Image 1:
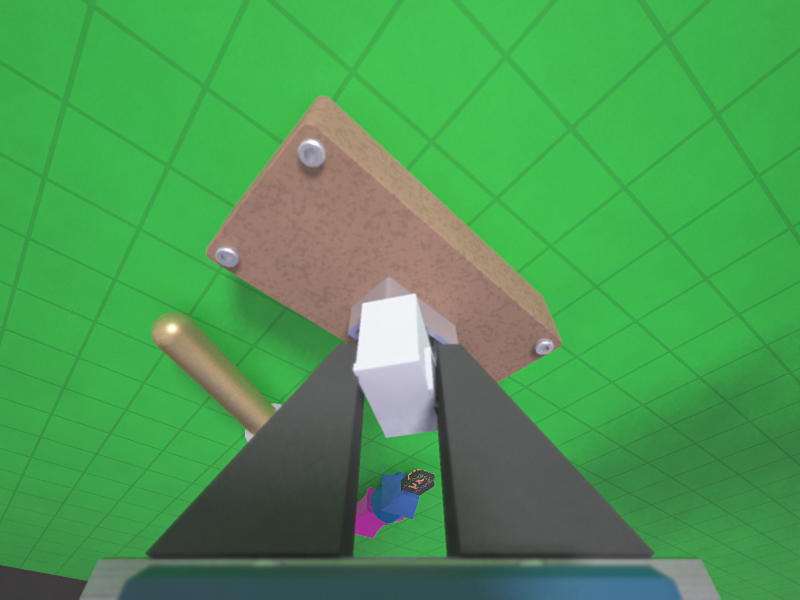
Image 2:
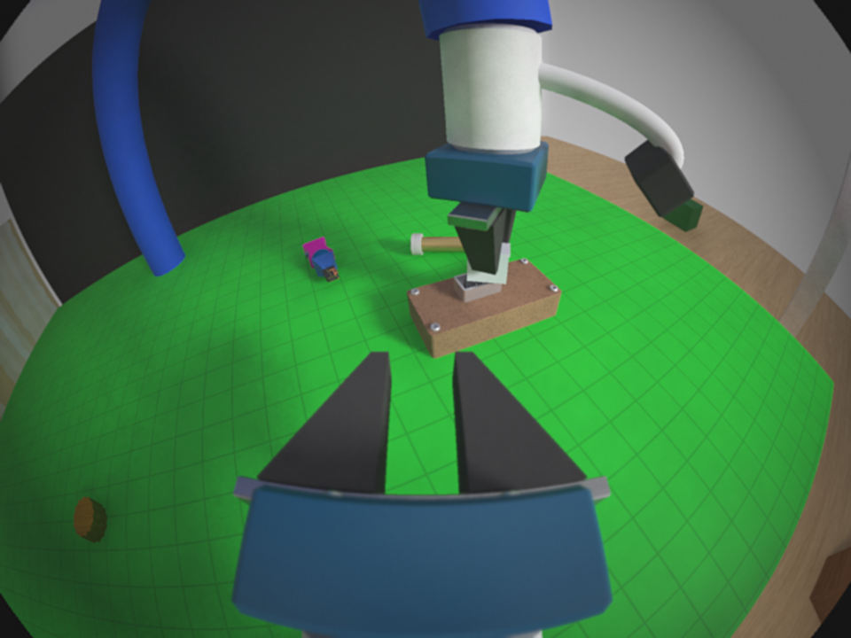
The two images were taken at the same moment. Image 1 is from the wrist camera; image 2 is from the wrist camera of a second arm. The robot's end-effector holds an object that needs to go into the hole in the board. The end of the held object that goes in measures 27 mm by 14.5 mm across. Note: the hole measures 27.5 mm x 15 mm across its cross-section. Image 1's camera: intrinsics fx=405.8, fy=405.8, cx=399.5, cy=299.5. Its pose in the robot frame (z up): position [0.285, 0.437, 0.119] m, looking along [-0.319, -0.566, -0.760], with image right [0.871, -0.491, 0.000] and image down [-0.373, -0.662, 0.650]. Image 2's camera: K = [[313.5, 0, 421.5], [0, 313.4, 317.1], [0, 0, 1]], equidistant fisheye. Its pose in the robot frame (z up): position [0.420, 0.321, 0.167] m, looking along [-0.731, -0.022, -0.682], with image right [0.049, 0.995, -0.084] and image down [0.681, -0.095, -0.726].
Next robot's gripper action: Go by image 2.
Turn the object 33° counterclockwise, as seen from its tail end. Move the object 7 mm left and 1 mm farther from the camera. Then slide it straight in.
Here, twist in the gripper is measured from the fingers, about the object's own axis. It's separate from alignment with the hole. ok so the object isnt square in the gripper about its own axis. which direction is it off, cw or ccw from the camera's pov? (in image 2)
ccw
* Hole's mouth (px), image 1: (404, 342)
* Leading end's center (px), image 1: (400, 332)
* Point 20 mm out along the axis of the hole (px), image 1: (405, 397)
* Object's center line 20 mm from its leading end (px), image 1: (400, 389)
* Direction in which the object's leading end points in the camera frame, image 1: [0.00, -0.65, 0.76]
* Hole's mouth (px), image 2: (477, 278)
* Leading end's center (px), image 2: (487, 276)
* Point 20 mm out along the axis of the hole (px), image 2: (478, 254)
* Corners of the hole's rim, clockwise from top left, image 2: (456, 277), (489, 268), (499, 279), (465, 289)
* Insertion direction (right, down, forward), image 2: [0.08, 0.73, 0.68]
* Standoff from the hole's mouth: 2 mm
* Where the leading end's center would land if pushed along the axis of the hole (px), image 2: (487, 279)
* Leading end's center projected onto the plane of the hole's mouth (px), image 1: (400, 326)
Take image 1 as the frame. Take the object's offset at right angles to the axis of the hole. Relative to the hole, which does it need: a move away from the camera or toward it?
away
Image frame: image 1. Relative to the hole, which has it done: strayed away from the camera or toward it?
toward
